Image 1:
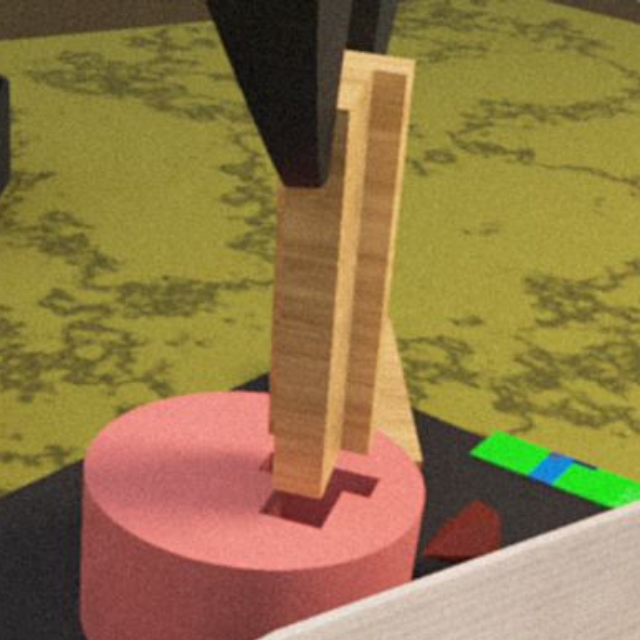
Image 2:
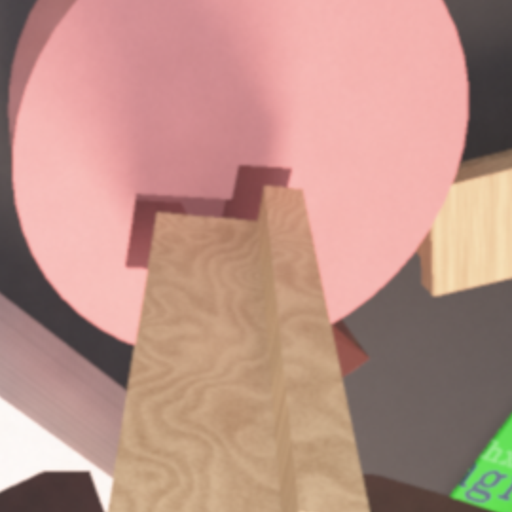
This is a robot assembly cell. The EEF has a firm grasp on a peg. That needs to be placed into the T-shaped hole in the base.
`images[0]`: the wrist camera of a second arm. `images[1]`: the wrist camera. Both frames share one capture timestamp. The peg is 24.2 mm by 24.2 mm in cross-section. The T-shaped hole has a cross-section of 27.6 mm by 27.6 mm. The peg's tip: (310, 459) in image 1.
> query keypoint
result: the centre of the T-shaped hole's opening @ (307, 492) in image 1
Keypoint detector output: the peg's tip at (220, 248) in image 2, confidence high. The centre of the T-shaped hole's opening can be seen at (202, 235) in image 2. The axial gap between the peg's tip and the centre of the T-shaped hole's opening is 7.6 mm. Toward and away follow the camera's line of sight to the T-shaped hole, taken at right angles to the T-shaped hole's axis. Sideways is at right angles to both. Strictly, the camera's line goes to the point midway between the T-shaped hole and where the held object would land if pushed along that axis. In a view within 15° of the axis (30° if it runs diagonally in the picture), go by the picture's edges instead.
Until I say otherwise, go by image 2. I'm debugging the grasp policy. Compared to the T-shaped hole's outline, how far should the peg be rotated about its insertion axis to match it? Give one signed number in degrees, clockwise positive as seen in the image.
2.5°
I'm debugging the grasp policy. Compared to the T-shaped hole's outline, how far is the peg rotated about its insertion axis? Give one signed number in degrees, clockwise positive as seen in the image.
-2.5°
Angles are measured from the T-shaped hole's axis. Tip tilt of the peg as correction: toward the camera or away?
As correction, the tip should be tilted 6.3° toward the camera.
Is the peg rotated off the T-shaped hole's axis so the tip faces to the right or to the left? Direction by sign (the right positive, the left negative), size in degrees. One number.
9.8
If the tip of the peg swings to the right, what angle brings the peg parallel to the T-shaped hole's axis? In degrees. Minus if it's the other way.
-9.8
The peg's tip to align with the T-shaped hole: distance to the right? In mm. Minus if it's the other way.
-1.8
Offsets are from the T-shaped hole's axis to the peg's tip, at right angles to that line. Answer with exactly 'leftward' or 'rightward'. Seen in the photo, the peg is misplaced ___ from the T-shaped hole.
rightward
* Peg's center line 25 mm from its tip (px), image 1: (316, 374)
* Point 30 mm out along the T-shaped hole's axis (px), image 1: (321, 377)
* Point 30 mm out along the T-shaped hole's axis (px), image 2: (237, 304)
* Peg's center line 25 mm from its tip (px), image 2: (220, 306)
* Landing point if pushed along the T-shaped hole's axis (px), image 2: (212, 232)
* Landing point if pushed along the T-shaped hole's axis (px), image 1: (307, 487)
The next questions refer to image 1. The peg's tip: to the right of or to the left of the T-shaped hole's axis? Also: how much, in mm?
0.3 mm left
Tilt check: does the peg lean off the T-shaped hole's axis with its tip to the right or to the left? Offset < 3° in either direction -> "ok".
ok
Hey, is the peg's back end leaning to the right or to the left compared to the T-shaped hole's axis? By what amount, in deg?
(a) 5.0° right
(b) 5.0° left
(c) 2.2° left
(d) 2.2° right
c
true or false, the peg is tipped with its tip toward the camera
false
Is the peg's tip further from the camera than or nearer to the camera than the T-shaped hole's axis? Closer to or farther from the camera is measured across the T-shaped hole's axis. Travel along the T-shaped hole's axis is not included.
Further
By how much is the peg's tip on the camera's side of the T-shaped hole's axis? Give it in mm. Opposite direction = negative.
-1.8
